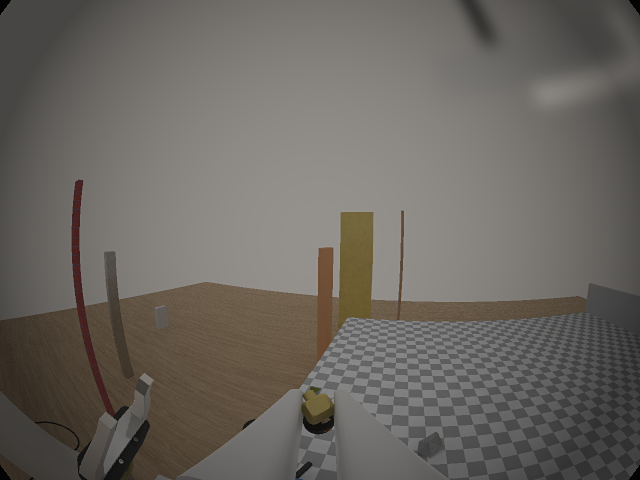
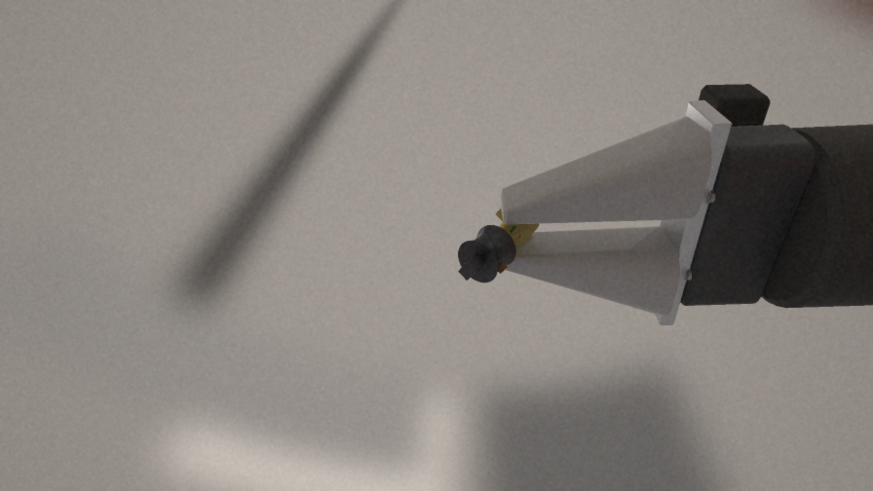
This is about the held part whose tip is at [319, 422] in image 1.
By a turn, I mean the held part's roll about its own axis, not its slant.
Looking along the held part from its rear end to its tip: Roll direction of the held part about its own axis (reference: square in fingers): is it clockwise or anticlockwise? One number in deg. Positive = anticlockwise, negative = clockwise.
32
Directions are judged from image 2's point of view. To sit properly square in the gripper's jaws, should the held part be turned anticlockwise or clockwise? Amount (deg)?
Anticlockwise, 32 degrees
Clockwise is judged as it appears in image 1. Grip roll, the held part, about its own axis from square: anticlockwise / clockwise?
Anticlockwise
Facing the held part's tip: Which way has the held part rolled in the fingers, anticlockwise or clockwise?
Clockwise
